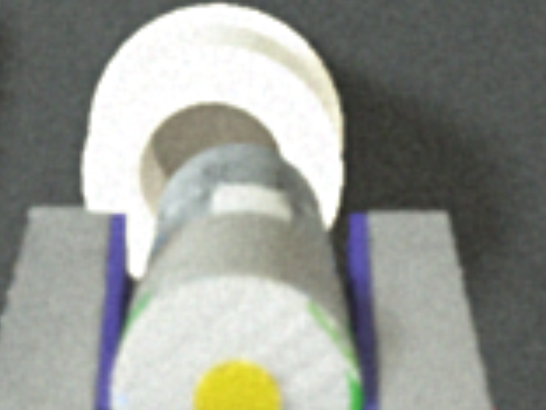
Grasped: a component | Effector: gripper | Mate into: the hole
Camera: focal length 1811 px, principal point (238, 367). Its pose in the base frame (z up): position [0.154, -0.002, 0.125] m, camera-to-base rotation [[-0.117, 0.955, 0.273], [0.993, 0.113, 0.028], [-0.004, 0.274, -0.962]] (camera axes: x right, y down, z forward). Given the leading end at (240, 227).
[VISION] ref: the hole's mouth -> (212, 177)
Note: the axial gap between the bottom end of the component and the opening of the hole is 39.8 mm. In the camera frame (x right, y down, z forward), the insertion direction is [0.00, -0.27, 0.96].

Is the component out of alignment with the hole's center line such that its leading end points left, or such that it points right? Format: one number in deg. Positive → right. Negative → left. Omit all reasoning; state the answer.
0
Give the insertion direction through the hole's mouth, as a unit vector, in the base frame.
[0.00, 0.00, -1.00]
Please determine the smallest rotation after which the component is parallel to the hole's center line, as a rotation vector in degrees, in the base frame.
[0, 0, 0]
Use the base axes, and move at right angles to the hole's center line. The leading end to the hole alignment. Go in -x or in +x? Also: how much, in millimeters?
2 mm +x
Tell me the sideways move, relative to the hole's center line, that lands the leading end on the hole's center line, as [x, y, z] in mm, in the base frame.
[1.9, -3.5, 0.0]
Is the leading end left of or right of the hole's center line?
Right
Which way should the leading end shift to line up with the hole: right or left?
Left
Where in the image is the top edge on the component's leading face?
(240, 143)
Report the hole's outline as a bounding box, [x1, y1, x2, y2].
[137, 101, 287, 250]
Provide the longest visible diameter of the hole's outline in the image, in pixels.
150
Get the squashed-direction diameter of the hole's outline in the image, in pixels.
148
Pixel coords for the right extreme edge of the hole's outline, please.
(287, 177)
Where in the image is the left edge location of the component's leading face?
(156, 227)
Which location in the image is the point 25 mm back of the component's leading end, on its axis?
(239, 278)
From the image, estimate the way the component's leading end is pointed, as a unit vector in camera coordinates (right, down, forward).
[0.01, -0.27, 0.96]
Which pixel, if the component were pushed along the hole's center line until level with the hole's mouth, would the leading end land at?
(241, 165)
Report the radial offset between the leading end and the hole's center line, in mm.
4
